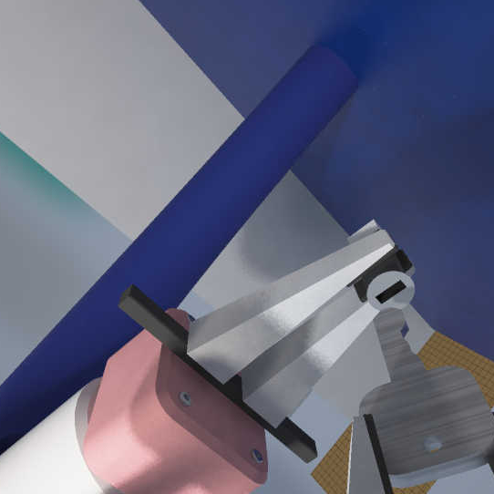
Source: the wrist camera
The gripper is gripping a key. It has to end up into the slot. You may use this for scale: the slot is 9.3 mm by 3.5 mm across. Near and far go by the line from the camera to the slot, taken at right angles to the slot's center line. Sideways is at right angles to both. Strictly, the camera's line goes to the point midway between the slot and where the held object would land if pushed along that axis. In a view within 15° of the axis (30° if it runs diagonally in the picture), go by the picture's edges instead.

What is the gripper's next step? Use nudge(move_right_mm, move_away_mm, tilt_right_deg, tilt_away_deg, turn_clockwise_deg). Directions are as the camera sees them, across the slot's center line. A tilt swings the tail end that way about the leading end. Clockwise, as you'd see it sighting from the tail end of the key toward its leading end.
nudge(3.4, 2.1, 2, 2, -17)

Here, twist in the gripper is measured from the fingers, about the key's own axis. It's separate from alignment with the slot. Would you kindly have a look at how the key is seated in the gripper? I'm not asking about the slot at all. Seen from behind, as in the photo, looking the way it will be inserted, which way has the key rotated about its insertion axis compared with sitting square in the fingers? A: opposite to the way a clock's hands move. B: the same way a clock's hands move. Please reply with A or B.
A
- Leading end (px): [386, 312]
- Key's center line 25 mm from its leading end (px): [405, 367]
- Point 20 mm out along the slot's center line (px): [408, 330]
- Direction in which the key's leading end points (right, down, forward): [0.01, -0.43, 0.90]
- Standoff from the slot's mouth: 11.7 mm
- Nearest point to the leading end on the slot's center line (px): [400, 313]
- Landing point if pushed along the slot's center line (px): [378, 290]
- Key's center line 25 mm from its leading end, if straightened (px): [410, 369]
